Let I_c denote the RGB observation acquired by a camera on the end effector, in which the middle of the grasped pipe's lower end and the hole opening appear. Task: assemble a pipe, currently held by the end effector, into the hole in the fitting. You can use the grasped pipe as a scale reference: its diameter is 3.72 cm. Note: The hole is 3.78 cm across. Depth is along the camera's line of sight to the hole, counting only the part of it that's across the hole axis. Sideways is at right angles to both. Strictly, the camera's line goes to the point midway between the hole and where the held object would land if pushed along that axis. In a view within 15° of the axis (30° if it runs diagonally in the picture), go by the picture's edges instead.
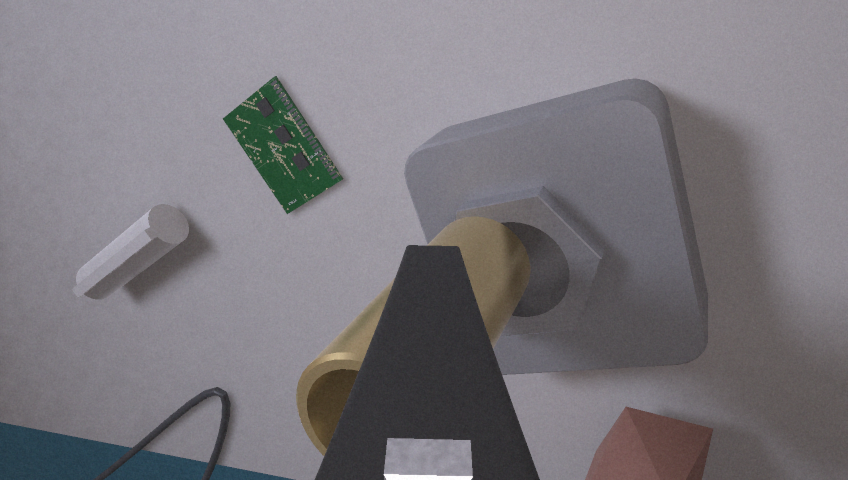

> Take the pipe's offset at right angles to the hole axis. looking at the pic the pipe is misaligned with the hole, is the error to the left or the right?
to the left
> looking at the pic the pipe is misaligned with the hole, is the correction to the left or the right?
to the right
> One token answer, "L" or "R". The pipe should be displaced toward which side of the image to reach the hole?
R
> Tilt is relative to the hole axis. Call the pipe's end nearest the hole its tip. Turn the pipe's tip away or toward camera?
toward
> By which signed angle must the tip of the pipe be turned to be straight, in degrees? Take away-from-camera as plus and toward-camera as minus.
-2.4°
